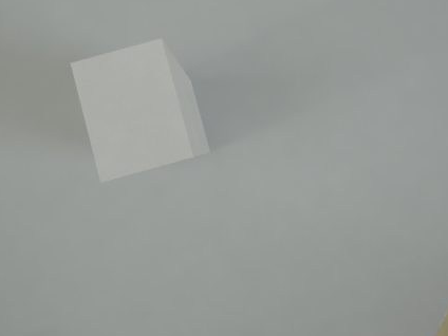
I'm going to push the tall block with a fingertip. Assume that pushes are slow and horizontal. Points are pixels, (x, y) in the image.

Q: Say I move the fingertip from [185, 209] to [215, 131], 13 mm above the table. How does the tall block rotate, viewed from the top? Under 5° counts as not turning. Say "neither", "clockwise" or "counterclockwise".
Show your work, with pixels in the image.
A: In the image, it goes mostly up.
The center of mass is at [157, 118]. Projected to the push's height, it's at [169, 122].
The push's line passes right of the center of mass.
Pushing up, right of the center of mass, turns it counterclockwise.
Answer: counterclockwise
